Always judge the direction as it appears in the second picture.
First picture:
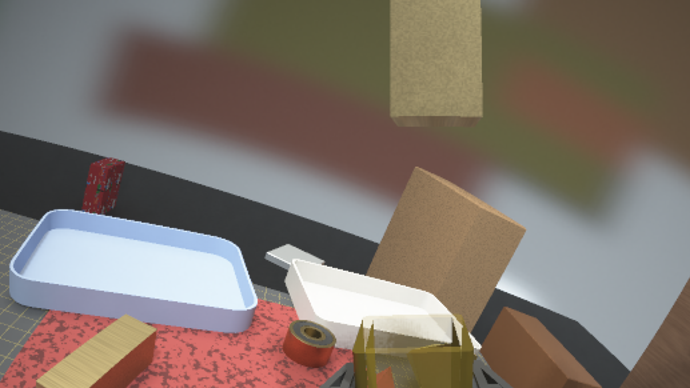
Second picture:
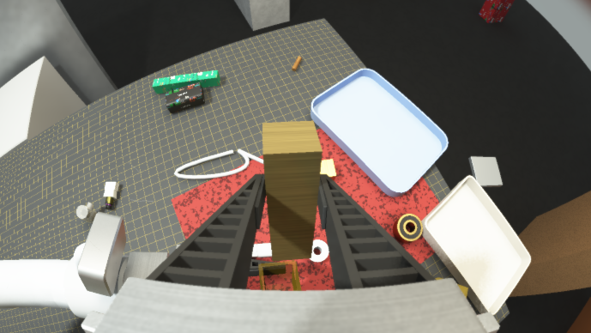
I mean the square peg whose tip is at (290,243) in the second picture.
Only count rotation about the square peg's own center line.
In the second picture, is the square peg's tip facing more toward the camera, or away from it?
Away
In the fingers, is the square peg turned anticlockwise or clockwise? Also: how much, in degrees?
Anticlockwise, 5°
